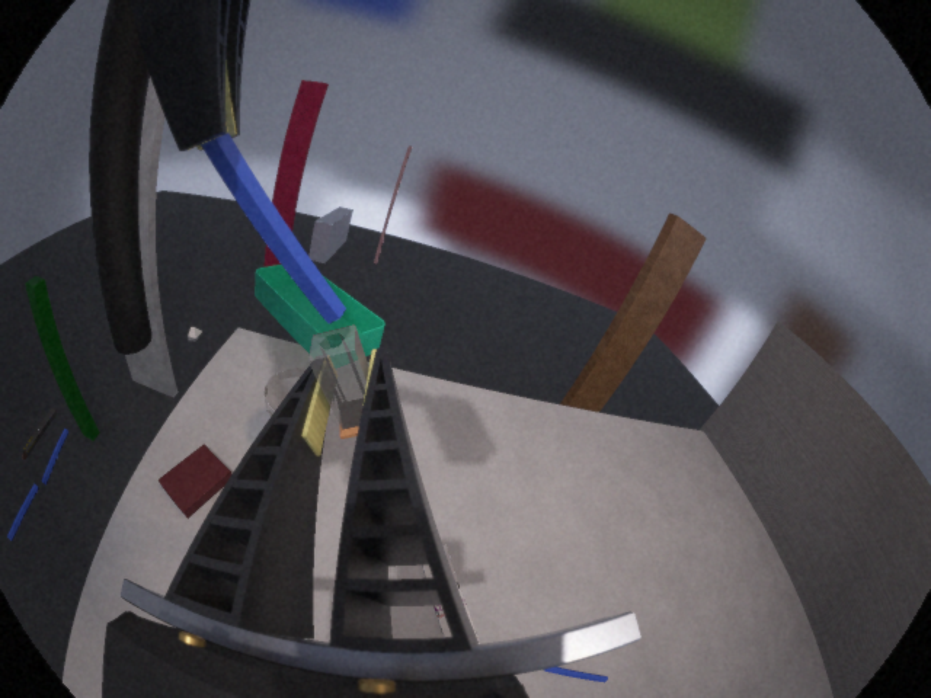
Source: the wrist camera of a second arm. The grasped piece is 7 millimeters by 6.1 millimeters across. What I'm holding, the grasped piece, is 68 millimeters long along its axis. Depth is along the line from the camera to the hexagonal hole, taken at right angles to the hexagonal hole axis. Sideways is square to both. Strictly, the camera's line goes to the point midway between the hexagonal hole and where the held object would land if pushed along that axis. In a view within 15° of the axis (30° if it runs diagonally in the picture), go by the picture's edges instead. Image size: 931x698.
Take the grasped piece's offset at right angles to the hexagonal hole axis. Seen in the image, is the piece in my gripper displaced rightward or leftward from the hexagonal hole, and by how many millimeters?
Rightward, 3.4 mm
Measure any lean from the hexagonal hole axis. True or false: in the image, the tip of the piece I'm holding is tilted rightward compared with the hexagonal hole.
True
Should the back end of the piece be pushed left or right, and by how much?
Right, 17°
